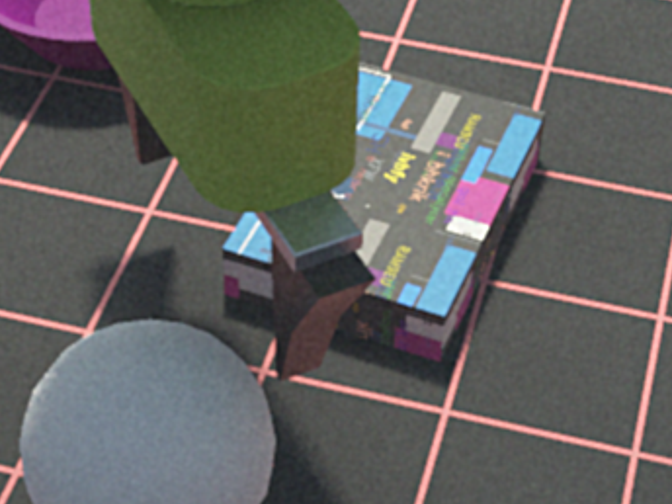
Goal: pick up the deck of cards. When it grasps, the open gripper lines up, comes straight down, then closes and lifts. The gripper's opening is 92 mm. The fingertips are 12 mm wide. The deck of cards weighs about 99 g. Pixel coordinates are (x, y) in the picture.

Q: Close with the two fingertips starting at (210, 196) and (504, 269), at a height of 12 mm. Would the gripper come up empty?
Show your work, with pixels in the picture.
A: Way in: clear.
The fingers overlap it by 7 mm from their tips.
Width at the pads: 68 mm
Once gripped, the pads press on it about 5° from head-on.
Weight: about 99 g
Center of mass: (389, 200), 19 mm horizontally from the middle of where it's gripped
The pads can hold that.
Answer: No
